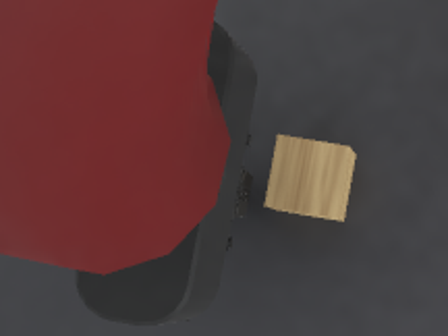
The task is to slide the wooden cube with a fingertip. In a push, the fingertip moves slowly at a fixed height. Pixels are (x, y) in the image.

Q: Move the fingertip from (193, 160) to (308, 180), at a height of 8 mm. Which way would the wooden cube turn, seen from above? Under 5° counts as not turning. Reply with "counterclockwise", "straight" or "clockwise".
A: straight
